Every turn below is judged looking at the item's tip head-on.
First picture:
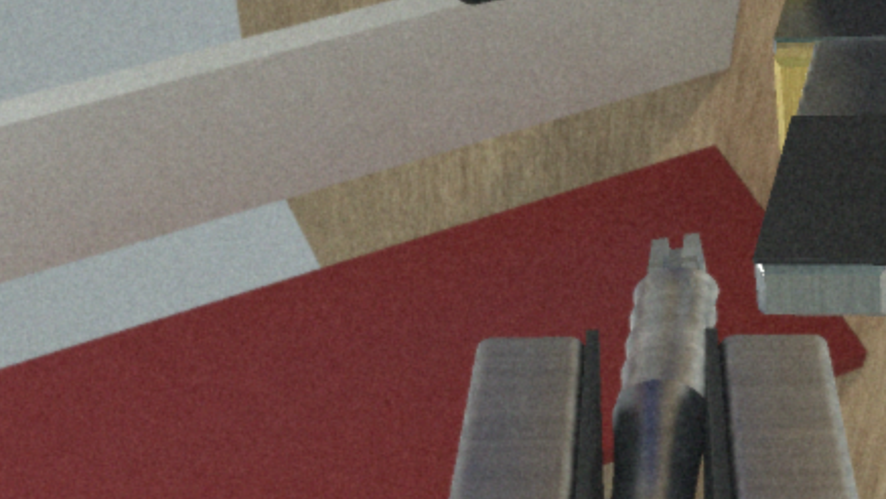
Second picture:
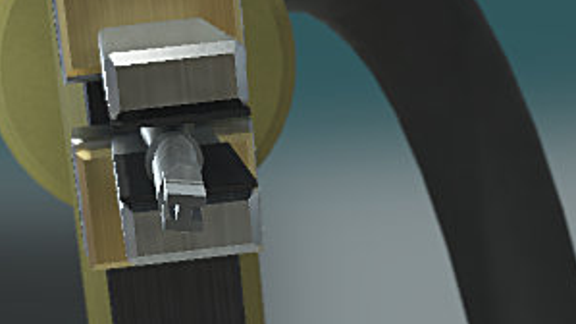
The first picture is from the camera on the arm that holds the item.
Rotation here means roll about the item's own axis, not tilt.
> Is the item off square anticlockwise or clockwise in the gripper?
clockwise

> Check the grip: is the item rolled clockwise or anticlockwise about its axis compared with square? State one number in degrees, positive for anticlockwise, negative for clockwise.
-11
